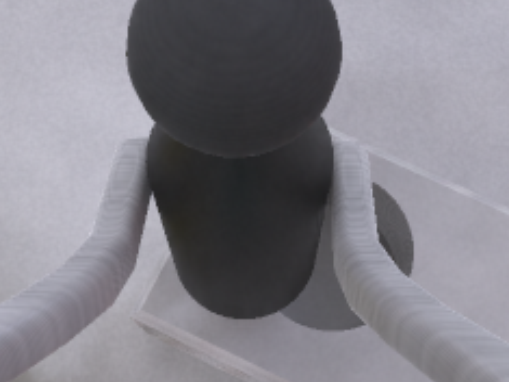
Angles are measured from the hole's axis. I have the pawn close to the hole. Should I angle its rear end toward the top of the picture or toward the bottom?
Bottom
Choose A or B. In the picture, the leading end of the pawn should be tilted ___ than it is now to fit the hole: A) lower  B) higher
B
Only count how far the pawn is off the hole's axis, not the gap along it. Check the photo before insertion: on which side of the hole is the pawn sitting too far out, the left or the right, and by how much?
The left, 12.0 mm
